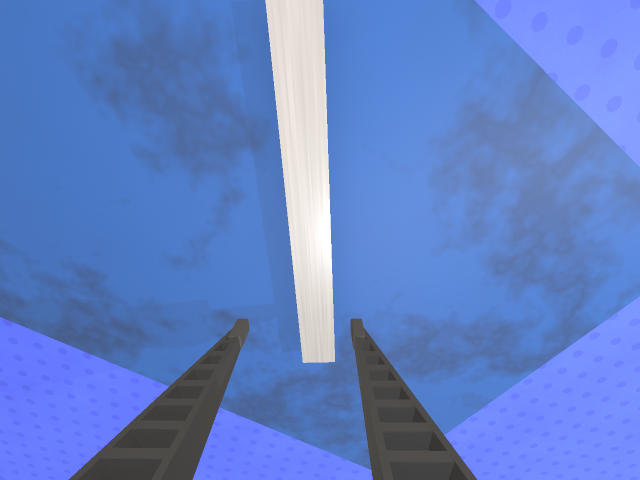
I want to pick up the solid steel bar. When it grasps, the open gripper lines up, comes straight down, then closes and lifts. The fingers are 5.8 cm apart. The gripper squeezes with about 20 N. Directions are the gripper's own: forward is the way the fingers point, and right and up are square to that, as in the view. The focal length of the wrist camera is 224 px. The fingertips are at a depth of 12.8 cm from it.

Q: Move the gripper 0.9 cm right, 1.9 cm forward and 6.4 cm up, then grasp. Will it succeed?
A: Yes

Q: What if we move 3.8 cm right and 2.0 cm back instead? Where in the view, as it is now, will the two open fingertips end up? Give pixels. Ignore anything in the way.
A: (314, 352) and (433, 352)
